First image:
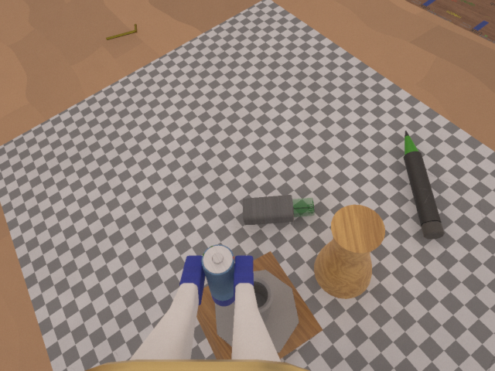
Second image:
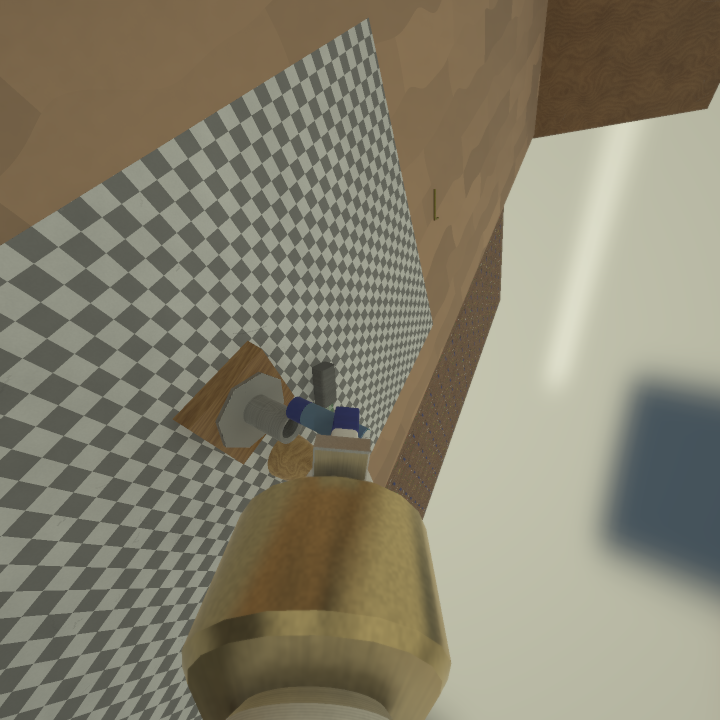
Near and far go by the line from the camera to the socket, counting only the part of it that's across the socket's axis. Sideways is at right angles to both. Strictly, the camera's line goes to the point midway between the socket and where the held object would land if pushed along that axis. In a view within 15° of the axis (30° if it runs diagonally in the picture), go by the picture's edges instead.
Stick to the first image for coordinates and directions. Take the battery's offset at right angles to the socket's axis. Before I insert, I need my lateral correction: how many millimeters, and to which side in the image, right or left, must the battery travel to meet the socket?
17.0 mm, right
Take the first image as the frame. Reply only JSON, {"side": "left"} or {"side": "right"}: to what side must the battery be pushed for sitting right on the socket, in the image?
{"side": "right"}
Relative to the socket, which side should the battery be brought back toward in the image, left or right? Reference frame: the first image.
Right
